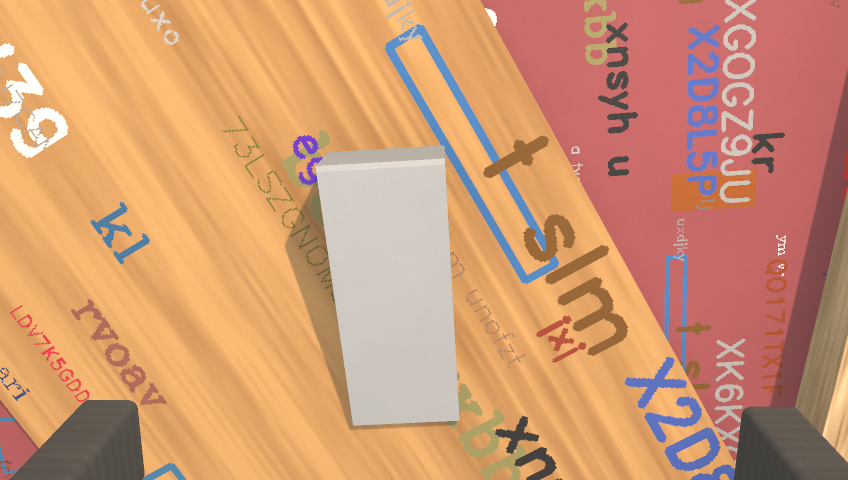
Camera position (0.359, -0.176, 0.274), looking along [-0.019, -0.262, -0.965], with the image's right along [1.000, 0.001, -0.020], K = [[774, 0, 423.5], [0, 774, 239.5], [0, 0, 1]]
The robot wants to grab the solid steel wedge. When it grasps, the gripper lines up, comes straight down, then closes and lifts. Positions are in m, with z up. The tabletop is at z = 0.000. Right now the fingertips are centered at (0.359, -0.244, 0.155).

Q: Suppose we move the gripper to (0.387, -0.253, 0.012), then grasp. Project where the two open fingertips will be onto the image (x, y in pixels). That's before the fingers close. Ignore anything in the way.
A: (373, 257) and (663, 259)

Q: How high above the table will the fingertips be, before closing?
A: 0.012 m

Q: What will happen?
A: A finger hits the solid steel wedge on the way in.

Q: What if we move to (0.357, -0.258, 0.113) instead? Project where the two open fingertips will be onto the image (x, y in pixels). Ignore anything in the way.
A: (206, 400) and (652, 404)
